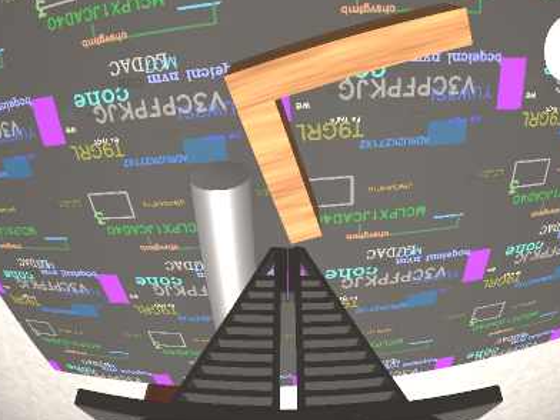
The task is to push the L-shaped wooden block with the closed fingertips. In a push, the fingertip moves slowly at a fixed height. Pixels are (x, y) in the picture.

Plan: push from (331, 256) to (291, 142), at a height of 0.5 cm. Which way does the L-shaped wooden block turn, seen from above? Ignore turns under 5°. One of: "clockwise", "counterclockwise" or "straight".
clockwise
